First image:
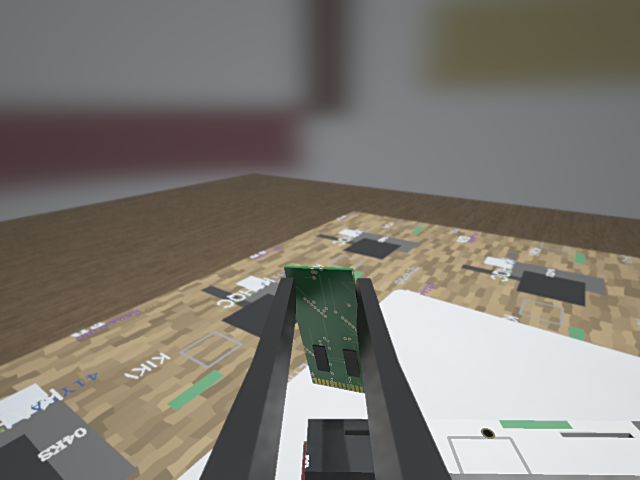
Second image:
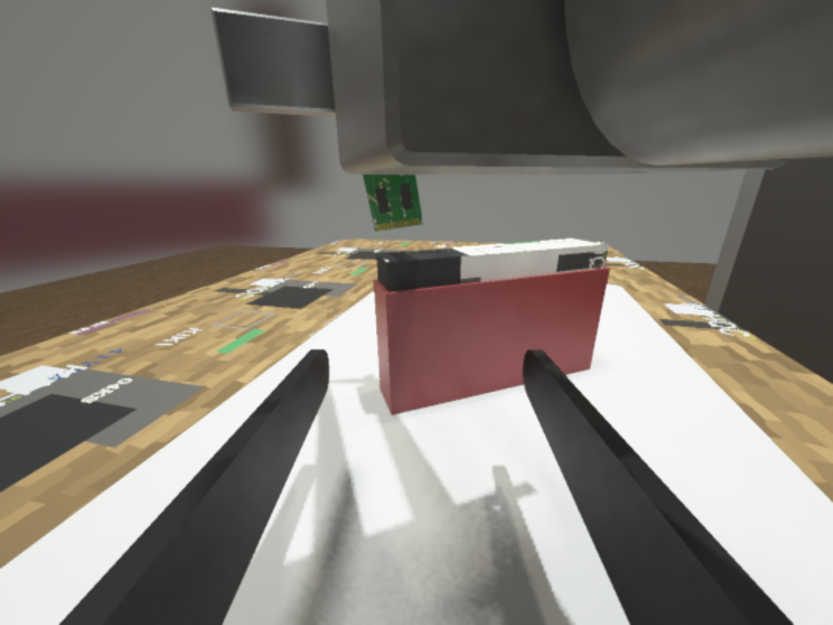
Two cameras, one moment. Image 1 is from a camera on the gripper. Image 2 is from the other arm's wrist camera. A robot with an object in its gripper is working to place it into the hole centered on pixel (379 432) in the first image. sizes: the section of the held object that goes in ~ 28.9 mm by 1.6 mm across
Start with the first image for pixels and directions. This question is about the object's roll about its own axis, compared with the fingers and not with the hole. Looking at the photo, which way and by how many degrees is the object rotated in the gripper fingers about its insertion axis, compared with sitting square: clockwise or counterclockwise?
clockwise, 23.4°
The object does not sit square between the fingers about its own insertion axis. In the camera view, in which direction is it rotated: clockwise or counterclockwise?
Clockwise
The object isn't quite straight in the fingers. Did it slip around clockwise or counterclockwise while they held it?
It slipped around clockwise, 23.4 degrees.
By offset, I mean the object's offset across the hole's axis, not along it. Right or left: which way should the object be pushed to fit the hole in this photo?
It should be pushed to the right.
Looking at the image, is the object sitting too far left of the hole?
Yes
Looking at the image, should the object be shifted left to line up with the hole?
No
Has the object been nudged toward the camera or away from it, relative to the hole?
Away from it
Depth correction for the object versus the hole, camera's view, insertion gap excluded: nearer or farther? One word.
nearer
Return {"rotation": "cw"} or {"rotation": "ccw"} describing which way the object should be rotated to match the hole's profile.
{"rotation": "ccw"}
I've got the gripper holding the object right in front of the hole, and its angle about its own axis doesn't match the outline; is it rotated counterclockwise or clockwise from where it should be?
It's rotated 23.7° clockwise from where it should be.
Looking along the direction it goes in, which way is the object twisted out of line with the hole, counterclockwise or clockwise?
It's twisted 23.7° clockwise out of line.
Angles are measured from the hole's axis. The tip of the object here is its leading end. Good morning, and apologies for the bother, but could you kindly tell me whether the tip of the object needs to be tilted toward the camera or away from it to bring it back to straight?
Toward
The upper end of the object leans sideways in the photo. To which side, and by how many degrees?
Left, 9.9°
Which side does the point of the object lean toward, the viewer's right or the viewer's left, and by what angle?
The viewer's right, 9.9°
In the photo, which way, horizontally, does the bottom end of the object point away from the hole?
Right
